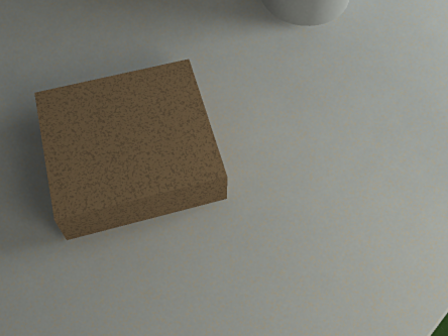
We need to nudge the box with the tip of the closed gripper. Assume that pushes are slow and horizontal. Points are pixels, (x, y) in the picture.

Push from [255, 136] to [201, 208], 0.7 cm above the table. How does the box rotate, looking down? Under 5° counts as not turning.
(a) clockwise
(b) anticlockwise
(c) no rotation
a
